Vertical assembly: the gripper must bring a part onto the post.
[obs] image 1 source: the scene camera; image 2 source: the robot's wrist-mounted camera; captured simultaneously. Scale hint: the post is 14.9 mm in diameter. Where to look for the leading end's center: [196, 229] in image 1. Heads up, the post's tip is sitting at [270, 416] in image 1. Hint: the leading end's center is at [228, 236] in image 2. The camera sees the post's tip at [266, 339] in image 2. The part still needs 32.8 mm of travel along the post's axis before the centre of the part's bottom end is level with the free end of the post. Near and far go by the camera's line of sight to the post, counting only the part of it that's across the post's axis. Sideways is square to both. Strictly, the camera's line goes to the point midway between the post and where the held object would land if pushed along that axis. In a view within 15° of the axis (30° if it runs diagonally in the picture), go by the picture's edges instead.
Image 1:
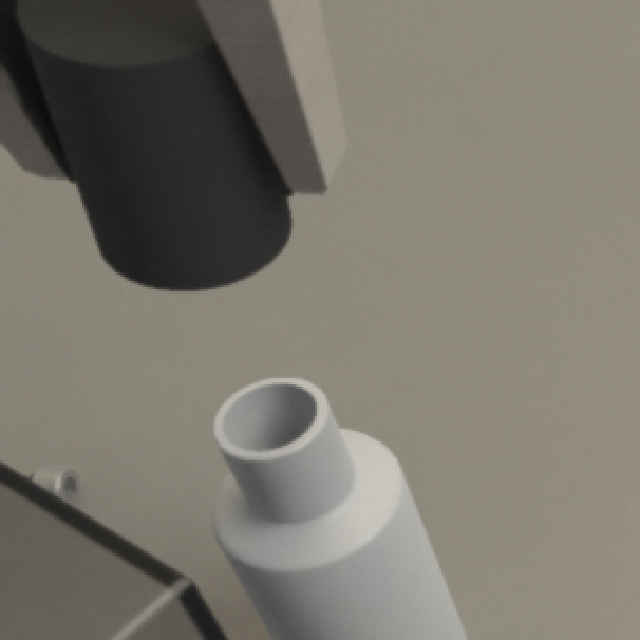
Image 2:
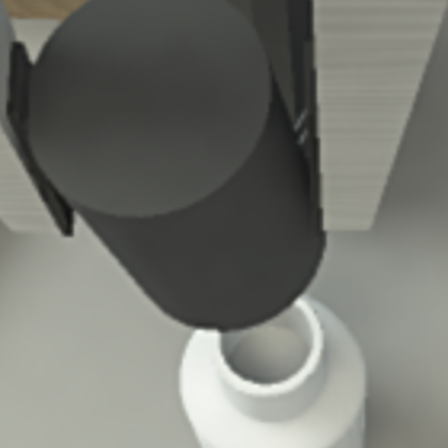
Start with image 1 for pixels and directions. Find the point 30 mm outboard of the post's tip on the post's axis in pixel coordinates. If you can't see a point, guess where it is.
[189, 244]
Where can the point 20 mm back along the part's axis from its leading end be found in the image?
[156, 87]
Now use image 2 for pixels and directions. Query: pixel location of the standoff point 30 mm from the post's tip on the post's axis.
[249, 250]
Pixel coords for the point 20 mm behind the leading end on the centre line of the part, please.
[178, 152]
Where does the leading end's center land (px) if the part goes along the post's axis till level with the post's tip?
[250, 336]
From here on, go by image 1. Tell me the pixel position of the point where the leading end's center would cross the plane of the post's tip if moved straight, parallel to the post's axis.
[284, 419]
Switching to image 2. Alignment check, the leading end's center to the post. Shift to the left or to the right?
right
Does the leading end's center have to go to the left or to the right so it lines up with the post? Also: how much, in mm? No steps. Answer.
1.9 mm right
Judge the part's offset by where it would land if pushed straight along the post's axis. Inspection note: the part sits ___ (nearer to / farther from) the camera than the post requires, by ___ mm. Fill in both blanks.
Farther from, 0.8 mm
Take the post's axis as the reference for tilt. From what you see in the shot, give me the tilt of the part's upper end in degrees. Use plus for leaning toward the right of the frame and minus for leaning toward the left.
-8°
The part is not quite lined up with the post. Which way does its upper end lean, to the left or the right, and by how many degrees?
To the left, 8°
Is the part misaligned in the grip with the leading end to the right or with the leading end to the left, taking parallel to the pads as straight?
right
